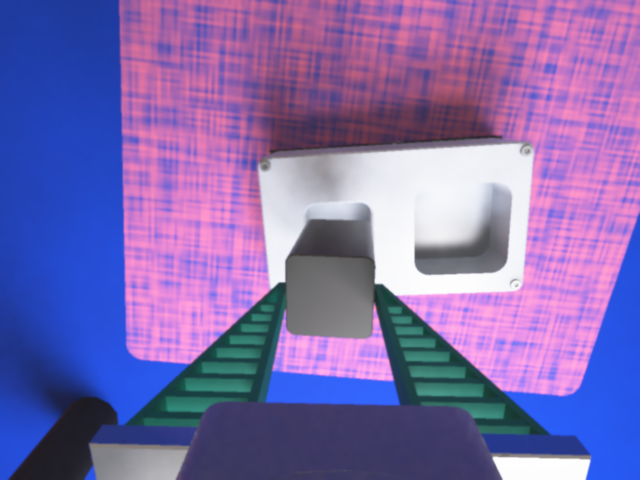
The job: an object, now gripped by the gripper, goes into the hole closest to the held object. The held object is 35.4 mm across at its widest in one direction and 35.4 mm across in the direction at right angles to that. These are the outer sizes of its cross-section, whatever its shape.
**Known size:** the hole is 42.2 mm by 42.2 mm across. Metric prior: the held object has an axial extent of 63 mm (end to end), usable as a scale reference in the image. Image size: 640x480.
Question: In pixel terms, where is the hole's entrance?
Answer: (339, 236)
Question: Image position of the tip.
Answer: (338, 251)
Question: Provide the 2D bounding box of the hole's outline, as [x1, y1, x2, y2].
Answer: [304, 202, 372, 268]
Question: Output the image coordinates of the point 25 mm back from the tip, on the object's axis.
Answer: (335, 266)
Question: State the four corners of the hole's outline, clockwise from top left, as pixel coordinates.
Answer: (304, 205), (371, 202), (372, 265), (308, 268)
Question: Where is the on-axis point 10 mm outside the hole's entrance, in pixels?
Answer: (339, 240)
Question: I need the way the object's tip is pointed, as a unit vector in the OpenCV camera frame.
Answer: [0.11, -0.28, 0.95]
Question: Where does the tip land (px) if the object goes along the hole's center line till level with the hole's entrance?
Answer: (338, 231)
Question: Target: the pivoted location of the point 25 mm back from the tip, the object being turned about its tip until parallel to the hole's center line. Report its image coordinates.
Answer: (337, 266)
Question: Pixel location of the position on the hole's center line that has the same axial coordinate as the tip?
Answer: (338, 256)
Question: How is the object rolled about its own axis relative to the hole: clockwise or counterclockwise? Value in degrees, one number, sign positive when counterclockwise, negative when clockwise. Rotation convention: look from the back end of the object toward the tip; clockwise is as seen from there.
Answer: -4
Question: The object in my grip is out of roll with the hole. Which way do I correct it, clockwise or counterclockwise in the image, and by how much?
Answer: Counterclockwise, by 4°.
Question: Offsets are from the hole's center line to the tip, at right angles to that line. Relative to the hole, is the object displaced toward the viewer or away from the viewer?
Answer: Toward the viewer
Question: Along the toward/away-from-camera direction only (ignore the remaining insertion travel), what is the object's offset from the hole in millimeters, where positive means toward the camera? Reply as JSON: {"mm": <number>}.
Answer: {"mm": 3}
